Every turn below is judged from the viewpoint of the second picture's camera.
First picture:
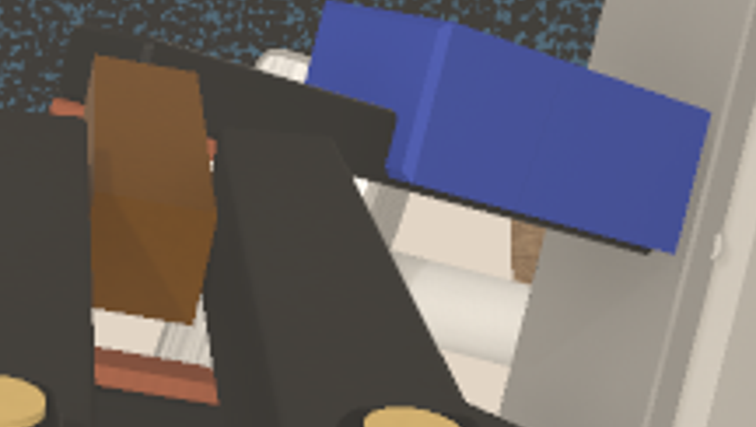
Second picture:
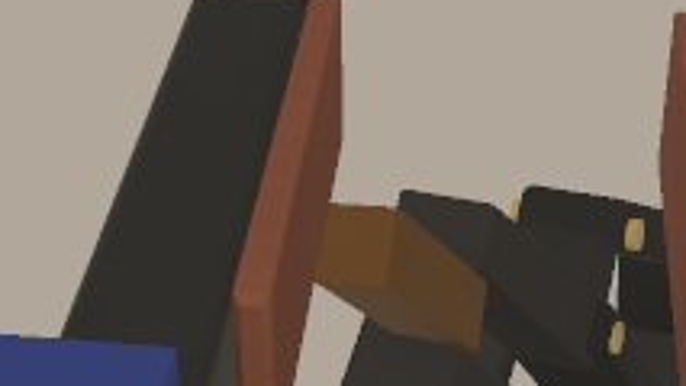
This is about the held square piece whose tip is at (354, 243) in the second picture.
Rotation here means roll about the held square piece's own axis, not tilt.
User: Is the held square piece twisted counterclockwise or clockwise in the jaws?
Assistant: counterclockwise
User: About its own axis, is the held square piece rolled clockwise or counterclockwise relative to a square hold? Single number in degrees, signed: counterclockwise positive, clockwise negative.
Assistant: 5.7
